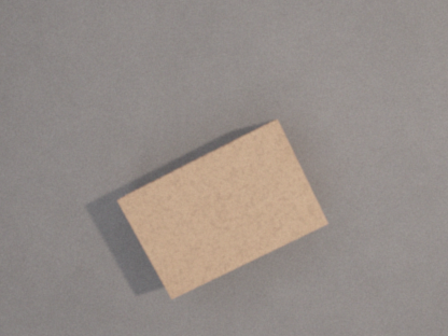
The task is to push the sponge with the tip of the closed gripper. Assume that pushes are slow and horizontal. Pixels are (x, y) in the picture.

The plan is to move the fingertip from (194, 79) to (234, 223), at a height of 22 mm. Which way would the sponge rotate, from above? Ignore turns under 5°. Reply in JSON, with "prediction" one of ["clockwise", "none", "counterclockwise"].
{"prediction": "clockwise"}
